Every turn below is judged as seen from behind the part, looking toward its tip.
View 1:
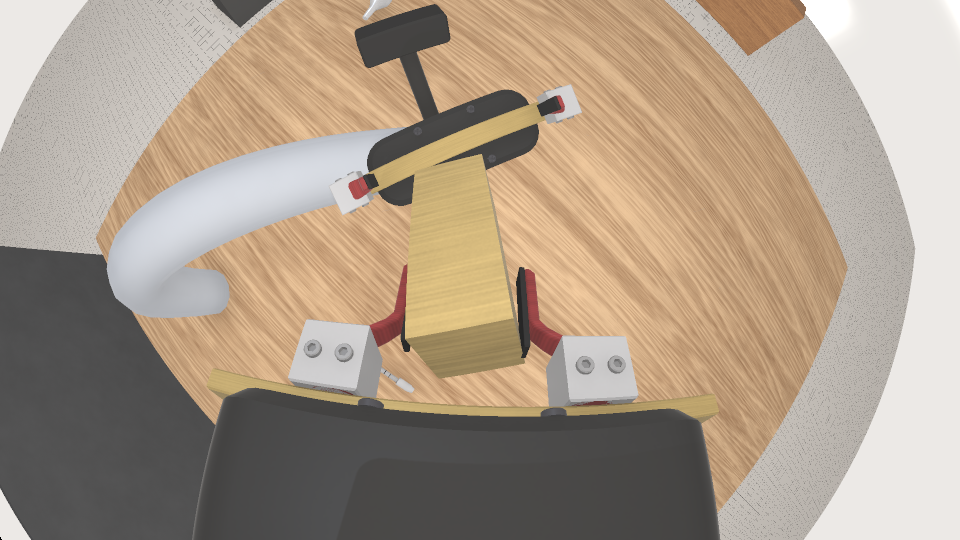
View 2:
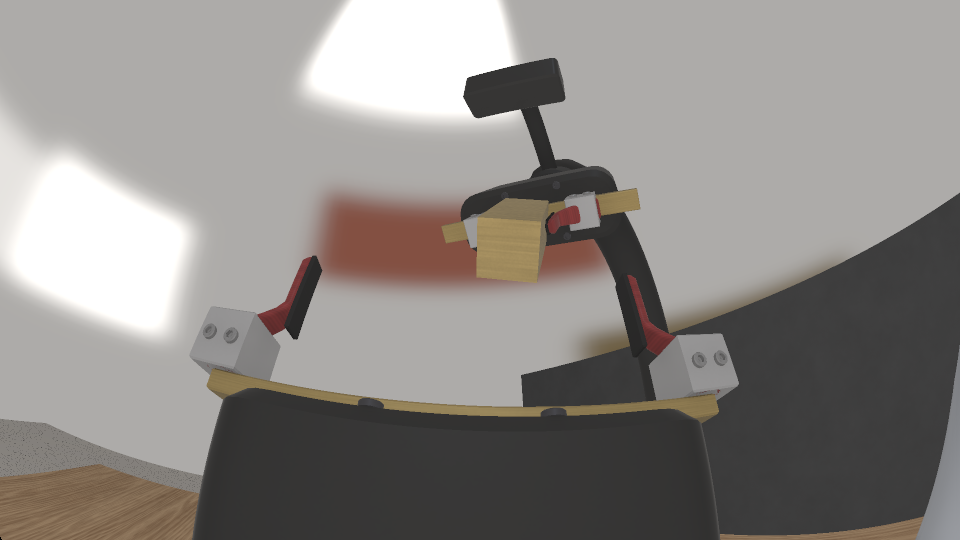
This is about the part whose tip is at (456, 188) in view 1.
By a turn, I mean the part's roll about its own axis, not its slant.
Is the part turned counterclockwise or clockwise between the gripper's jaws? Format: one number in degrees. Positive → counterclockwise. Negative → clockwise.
+16
